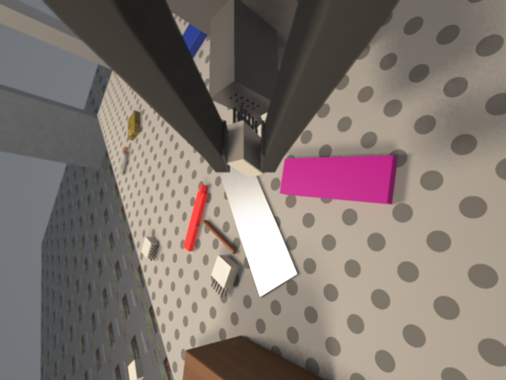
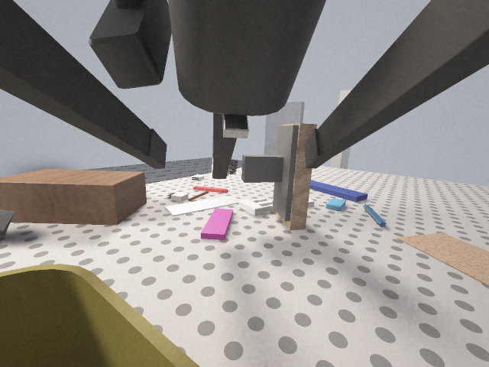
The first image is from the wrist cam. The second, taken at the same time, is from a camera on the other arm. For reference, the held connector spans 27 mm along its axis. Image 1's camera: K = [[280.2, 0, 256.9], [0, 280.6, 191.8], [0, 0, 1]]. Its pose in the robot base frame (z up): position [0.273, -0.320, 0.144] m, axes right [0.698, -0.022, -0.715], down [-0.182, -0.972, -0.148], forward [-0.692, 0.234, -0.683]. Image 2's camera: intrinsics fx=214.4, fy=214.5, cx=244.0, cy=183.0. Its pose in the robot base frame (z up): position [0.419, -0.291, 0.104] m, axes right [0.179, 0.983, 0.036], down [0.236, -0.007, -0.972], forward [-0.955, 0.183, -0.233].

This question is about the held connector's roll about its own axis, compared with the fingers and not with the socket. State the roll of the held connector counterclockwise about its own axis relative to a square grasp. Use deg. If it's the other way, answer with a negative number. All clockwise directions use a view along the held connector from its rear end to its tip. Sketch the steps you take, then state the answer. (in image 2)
Across its tip, its midline runs from (235, 173) to (237, 161)
Square in the fingers, that would run from (235, 171) to (238, 163)
So it's rolled about 27° counterclockwise
Answer: 27

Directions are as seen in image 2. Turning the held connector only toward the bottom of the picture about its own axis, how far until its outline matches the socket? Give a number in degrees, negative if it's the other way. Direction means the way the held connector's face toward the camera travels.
-19

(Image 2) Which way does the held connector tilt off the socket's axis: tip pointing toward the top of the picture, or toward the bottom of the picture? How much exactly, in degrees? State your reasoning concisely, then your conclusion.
Tip at (236, 167)
20 mm back along its center line: (218, 166)
If it were straight, that would be at (218, 167)
The difference has a component of 0.8 px toward the top of the picture
At about 0.93 px/mm, that's 0.8 / 0.93 = 0.9 mm
Its rear end leans asin(0.9 / 20) = 3° that way, so its tip points toward the bottom of the picture
Answer: down, 3 degrees

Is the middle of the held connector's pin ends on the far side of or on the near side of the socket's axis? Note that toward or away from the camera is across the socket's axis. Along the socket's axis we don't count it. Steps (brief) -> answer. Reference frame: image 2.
Image 2: tip at (236, 167), socket at (243, 168)
Image 1: tip at (245, 115), socket at (245, 102)
Let g be the gap along the axis, d the offset away from image 2's camera, and s the offset downward in image 2
s ≈ -0.9 mm
In image 2 it looks 7.1 mm out along the axis: 0.98 g + 0.18 d = 7.1
In image 1 it looks 0.1 mm across the axis (right is positive): -0.54 d + 0.84 s = 0.1
Solving: g = 7.5 mm, d = -1.6 mm
Answer: near side

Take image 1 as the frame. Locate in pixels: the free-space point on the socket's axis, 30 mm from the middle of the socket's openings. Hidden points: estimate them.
(246, 163)

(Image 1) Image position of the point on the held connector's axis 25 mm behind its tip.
(246, 165)

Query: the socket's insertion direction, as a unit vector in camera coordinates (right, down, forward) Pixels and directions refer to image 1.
[-0.02, -0.97, 0.23]

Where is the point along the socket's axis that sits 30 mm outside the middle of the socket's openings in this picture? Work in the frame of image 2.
(216, 168)

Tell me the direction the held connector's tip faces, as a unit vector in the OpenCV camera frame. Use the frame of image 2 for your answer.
[0.97, 0.03, 0.24]

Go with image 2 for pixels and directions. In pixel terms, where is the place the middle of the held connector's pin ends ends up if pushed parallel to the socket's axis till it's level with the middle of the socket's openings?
(243, 167)

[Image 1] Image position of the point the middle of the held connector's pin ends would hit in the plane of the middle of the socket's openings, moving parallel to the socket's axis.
(245, 100)
